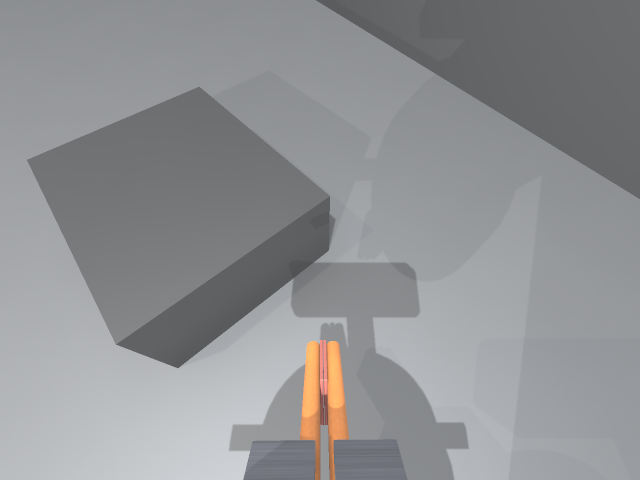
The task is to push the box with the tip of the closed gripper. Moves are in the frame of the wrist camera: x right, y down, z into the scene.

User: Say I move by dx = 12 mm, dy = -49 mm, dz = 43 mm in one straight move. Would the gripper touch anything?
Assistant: No.

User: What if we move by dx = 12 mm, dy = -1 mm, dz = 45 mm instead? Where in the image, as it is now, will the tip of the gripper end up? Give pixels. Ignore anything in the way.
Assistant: [343, 325]

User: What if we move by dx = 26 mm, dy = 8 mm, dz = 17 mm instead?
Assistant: [377, 361]
